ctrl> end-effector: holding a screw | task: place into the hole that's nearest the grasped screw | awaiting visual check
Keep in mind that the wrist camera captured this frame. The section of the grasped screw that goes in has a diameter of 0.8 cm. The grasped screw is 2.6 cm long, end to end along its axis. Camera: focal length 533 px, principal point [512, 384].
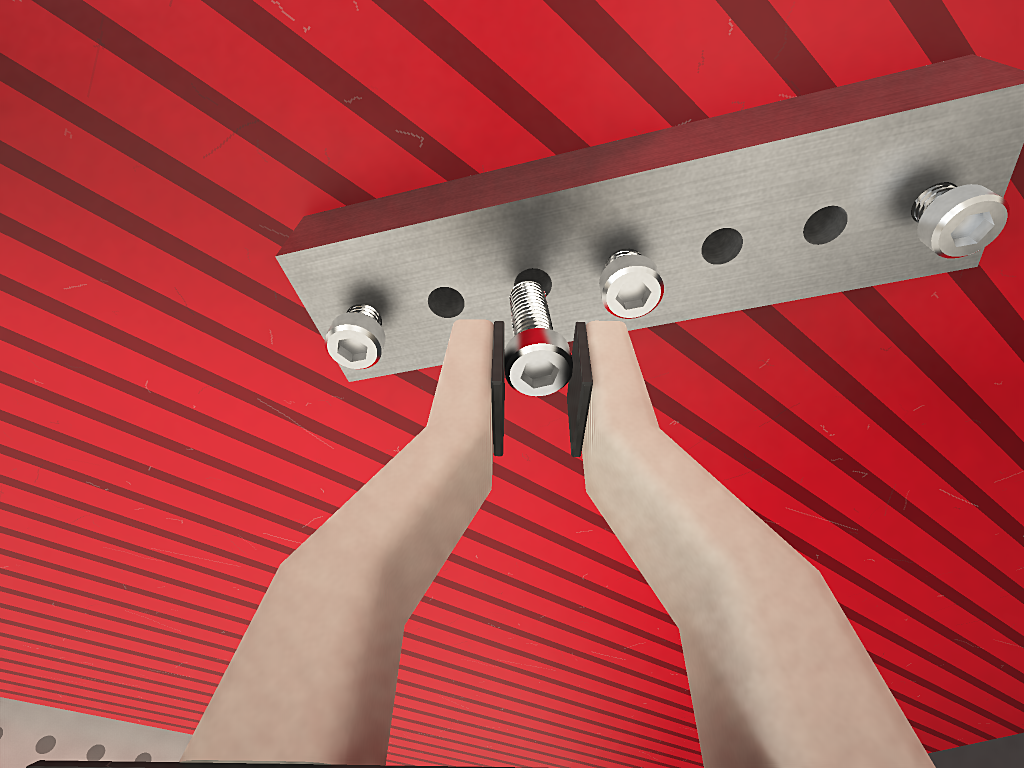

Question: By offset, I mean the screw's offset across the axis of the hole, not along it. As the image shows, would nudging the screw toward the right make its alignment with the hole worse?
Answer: No
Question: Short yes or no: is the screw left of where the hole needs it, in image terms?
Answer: Yes
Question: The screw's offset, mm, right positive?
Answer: -1 mm
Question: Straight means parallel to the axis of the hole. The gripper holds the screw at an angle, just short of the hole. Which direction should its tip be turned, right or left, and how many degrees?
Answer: Right, 4 degrees
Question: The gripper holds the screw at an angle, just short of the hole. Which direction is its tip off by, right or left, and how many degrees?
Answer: Left, 4 degrees
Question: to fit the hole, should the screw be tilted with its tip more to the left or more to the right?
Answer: right
